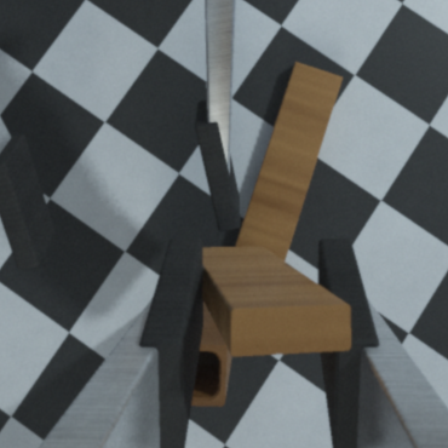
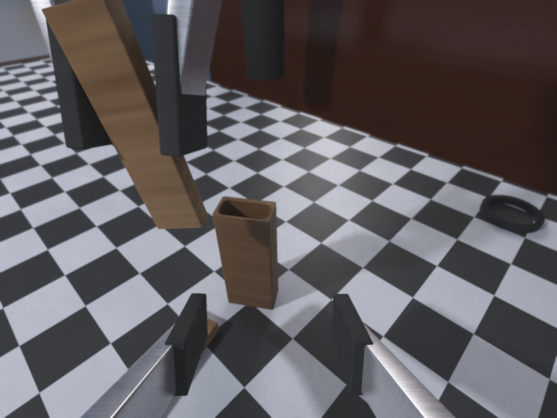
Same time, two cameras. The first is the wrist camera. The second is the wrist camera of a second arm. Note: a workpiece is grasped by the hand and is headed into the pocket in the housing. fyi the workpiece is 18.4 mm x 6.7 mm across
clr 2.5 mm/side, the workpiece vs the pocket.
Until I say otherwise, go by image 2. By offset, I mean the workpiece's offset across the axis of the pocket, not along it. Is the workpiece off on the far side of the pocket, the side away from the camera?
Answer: No
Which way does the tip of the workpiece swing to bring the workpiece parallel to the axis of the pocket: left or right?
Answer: Left
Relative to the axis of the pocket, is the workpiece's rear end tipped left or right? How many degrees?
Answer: Left, 9°
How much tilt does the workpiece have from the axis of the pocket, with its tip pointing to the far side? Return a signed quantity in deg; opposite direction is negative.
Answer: -5
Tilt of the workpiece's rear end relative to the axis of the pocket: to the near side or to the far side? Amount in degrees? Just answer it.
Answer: Far side, 5°
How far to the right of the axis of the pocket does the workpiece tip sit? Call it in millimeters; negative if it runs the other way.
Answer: -25.7
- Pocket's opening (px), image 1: (174, 374)
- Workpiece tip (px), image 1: (227, 260)
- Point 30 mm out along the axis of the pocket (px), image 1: (157, 415)
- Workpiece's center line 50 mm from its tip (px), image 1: (265, 301)
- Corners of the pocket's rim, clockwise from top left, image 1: (131, 349), (220, 352), (218, 398), (128, 396)
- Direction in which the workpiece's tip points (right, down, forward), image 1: [-0.21, 0.14, 0.97]
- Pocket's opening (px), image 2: (244, 208)
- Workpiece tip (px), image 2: (183, 222)
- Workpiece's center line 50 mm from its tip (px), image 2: (119, 85)
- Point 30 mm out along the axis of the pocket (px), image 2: (239, 150)
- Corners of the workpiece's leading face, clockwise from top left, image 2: (165, 218), (209, 215), (202, 227), (157, 229)
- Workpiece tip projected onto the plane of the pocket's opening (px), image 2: (190, 252)
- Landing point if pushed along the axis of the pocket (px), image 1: (230, 252)
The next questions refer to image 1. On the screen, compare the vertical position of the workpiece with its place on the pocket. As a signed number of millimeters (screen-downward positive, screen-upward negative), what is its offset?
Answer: -31.0 mm
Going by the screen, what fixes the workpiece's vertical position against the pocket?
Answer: Bring it lower
